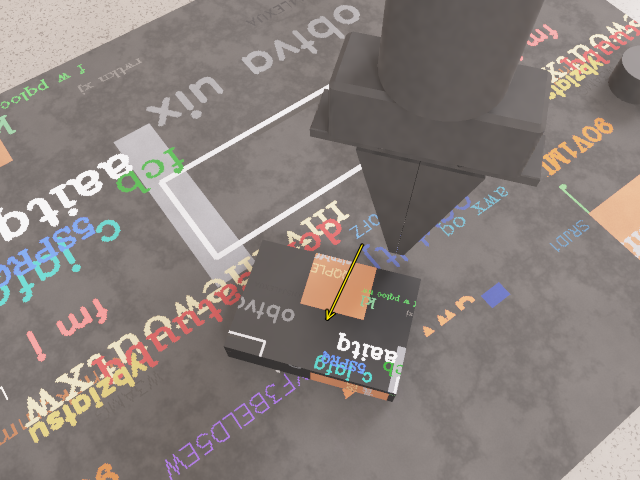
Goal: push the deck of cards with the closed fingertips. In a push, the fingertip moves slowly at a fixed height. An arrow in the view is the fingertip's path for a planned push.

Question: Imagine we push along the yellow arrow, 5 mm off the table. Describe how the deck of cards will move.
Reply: It slides along with almost no turn.

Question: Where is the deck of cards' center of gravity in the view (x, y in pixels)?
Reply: (325, 317)
